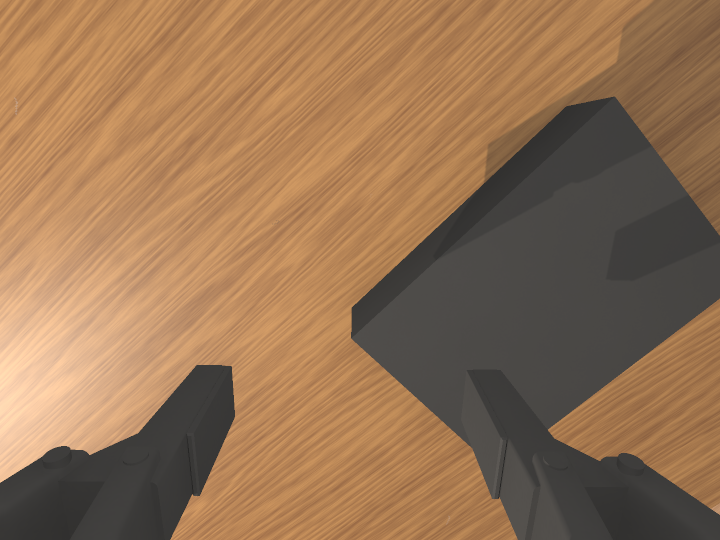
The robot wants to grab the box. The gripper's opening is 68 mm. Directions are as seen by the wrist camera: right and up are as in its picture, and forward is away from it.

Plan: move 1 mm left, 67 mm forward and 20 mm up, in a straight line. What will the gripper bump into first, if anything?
The box
